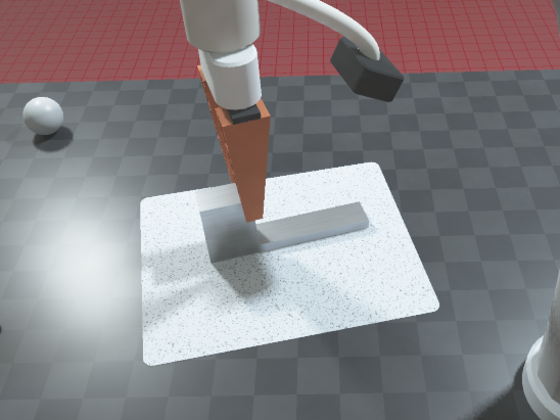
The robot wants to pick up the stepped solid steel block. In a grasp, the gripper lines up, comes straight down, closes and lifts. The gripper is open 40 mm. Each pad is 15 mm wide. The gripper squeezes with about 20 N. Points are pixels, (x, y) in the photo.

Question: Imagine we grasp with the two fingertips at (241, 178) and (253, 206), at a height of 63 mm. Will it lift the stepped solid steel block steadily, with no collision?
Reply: Yes.
